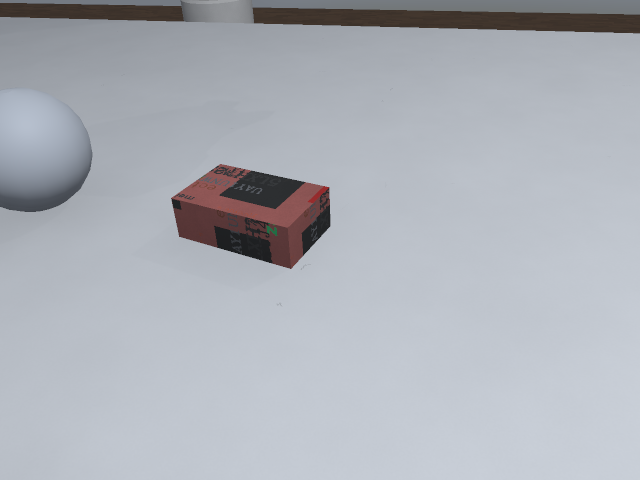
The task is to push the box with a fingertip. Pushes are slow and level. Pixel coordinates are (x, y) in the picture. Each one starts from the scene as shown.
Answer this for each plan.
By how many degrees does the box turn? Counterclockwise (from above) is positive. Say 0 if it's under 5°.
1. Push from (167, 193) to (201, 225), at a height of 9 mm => 20
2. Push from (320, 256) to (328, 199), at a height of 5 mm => 20
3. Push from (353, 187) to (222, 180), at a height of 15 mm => 13
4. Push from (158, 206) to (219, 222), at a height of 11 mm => 18
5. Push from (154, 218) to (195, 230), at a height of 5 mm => 12
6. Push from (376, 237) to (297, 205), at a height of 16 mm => 13
